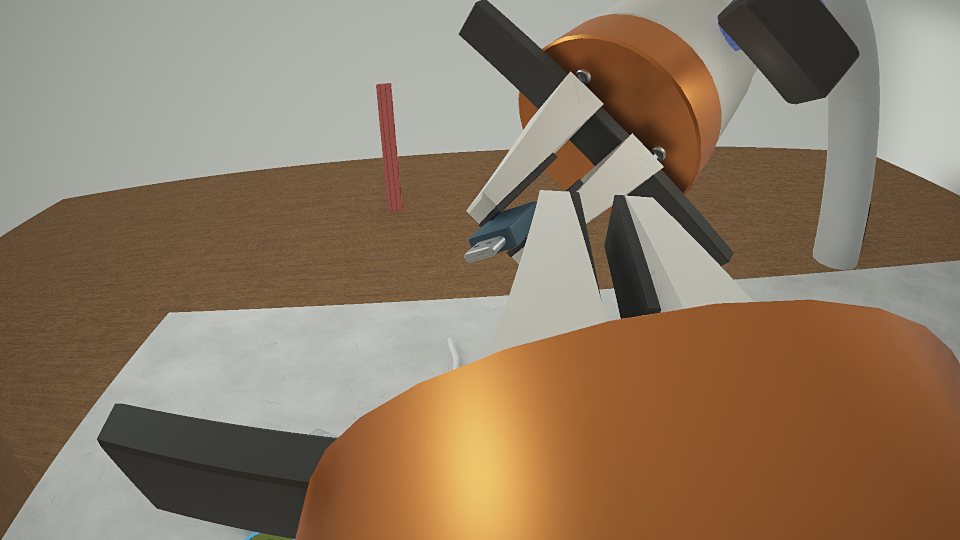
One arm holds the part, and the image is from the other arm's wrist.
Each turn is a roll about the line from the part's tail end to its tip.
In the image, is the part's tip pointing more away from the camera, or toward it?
toward
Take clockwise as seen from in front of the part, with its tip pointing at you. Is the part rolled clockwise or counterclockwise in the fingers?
clockwise
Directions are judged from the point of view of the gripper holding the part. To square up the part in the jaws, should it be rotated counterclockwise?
no
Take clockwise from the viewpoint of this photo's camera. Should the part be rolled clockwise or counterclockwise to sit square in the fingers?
counterclockwise
